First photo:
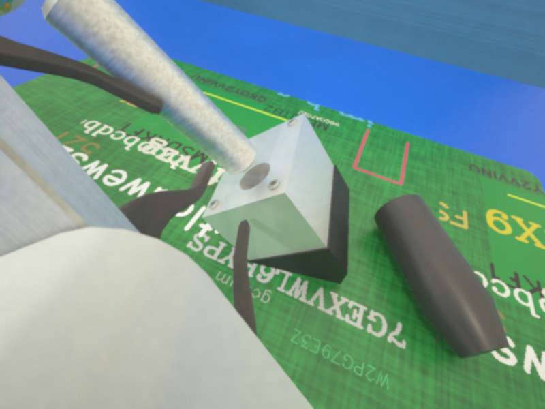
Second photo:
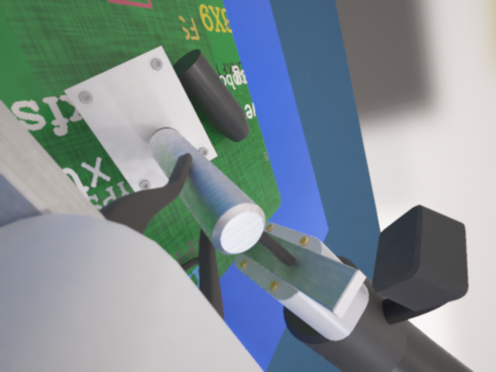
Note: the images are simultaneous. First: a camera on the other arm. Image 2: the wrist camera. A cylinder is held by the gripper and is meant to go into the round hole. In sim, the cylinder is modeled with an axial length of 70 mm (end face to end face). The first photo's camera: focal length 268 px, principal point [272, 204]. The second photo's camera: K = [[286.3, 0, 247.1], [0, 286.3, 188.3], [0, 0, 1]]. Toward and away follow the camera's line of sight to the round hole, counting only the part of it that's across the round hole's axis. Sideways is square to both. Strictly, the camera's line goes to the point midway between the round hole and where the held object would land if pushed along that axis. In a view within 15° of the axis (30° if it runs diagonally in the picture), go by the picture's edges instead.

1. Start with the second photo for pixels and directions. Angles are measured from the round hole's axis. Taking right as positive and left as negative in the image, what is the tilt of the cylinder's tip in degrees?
-6°
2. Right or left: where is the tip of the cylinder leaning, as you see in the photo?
left
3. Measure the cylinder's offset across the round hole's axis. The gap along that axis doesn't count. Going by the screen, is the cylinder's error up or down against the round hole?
The error is up on the screen.
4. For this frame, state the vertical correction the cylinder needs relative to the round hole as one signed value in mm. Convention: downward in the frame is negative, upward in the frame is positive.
-1.1 mm
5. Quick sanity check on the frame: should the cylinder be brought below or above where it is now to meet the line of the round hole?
Below
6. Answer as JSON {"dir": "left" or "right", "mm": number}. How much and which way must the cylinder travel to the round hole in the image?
{"dir": "right", "mm": 1.5}
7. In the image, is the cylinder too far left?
Yes
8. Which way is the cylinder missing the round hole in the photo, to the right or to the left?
It's missing it to the left.
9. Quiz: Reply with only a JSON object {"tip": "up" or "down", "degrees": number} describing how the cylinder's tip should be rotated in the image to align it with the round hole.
{"tip": "down", "degrees": 11}
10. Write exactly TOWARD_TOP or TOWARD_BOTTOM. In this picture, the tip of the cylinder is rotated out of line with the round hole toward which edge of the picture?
TOWARD_TOP
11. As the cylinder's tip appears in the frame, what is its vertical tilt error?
Tip tilted up
